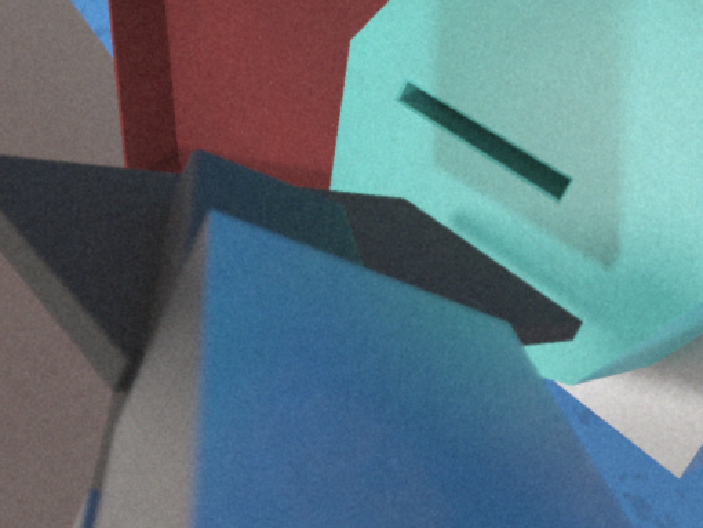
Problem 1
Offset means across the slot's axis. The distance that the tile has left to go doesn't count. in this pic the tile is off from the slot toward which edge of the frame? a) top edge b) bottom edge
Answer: b
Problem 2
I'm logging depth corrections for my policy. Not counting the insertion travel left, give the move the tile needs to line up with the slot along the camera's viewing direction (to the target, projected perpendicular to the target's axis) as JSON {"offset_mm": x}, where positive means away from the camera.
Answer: {"offset_mm": 10}
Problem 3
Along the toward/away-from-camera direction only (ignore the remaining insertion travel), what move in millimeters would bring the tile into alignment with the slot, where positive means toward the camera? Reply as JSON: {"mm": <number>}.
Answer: {"mm": -10}
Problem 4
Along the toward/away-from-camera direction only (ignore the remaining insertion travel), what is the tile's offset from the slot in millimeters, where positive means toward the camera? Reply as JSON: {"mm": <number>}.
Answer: {"mm": 10}
